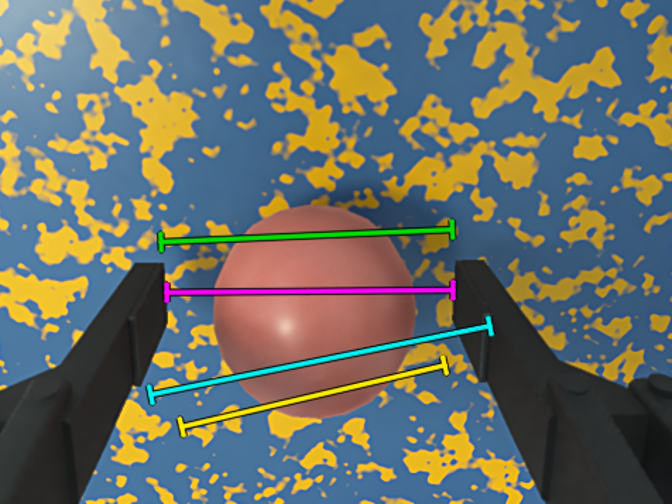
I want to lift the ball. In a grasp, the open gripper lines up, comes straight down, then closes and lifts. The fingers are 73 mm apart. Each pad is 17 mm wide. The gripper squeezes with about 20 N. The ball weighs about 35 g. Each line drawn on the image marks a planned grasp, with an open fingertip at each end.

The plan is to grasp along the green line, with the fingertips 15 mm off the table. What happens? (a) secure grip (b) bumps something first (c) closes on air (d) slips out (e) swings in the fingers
a
